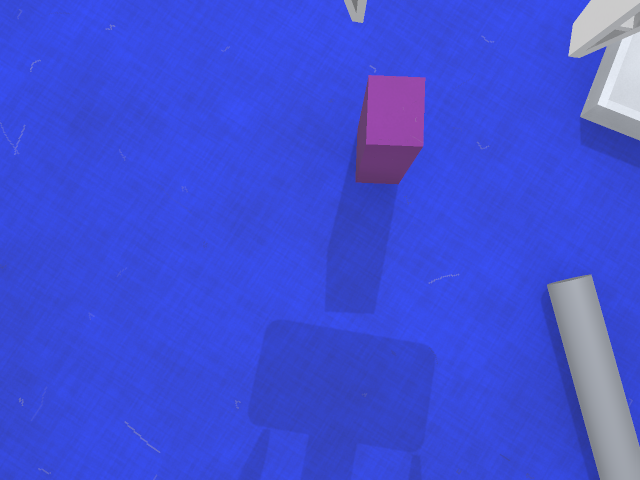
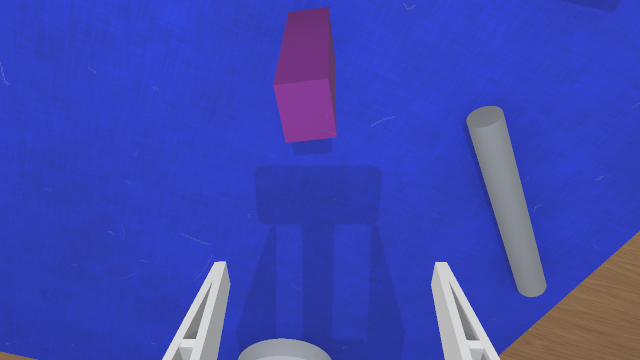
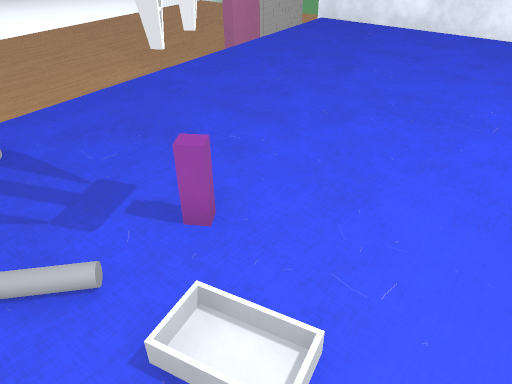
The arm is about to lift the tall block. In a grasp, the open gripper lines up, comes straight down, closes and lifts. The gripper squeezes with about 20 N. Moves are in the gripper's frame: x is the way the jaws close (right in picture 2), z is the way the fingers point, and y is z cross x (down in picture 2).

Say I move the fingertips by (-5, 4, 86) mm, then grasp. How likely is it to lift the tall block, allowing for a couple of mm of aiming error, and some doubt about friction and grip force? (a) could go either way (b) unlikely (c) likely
a

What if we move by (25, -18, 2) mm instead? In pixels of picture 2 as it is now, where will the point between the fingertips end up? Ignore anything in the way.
(439, 214)

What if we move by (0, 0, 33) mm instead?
(329, 191)

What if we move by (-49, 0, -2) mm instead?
(138, 277)

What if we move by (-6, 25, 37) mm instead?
(312, 240)

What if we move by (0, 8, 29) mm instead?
(330, 219)

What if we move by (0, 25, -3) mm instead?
(330, 342)
